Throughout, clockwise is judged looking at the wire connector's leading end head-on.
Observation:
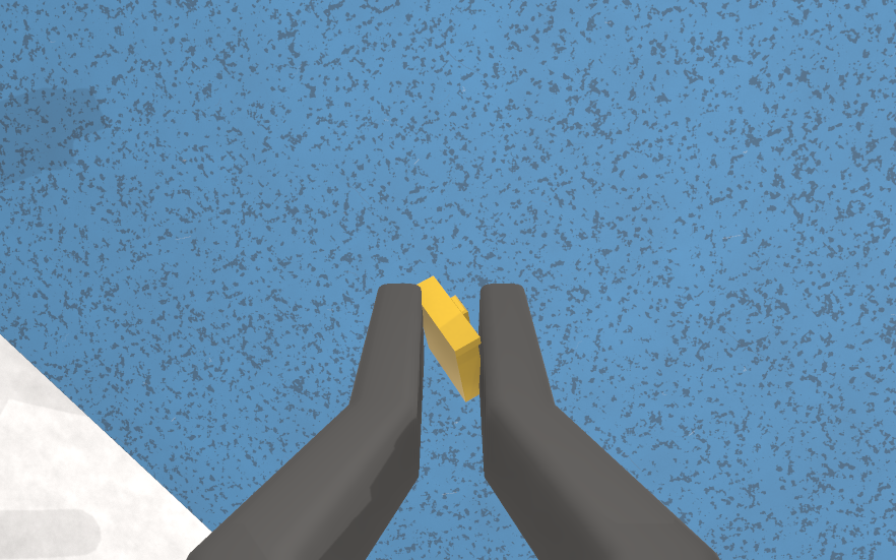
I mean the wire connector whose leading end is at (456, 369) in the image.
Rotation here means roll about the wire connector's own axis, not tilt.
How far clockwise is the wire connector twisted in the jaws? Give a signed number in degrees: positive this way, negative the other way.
29.9
